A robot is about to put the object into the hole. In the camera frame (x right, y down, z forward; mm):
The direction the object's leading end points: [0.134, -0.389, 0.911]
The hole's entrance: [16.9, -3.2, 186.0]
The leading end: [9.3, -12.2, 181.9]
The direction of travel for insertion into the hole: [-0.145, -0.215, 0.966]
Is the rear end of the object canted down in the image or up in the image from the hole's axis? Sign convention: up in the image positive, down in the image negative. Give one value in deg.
-10
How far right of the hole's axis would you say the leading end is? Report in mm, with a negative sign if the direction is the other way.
-7.8
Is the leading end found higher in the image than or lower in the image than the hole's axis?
higher
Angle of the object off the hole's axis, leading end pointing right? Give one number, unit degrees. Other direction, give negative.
+16
